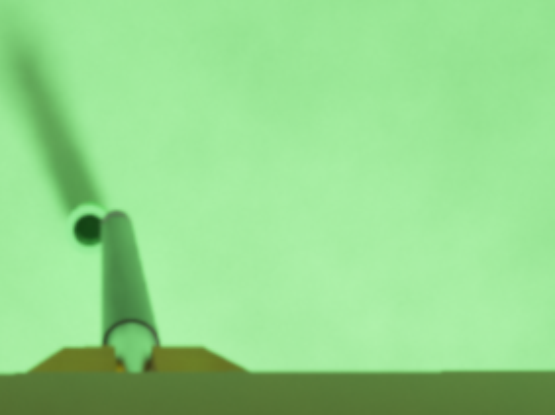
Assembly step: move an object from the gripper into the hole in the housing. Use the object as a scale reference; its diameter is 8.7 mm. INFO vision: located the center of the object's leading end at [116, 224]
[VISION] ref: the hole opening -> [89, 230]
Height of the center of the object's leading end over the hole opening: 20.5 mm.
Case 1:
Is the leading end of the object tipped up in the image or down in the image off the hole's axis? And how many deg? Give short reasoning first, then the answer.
Leading end at [116, 224]
50 mm back along its center line: [120, 260]
If it were straight, that would be at [120, 238]
The difference has a component of 23.0 px down in the image
At about 4.61 px/mm, that's 23.0 / 4.61 = 5.0 mm
Its tail end leans asin(5.0 / 50) = 6° that way, so its leading end points up in the image
Final answer: up, 6 deg
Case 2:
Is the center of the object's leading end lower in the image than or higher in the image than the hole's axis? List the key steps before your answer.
Leading end at [116, 224], hole at [89, 230]
Gap along the axis ≈ 20.5 mm
Pushed straight in, it lands at [115, 220]
Its miss has a component of 9.7 px up in the image
Scale that way ≈ 3.32 px/mm
Offset = 9.7 / 3.32 = 2.9 mm
Final answer: higher
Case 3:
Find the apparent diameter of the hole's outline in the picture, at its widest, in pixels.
34 px
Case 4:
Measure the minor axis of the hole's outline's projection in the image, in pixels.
34 px
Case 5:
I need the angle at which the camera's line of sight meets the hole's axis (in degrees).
4 deg
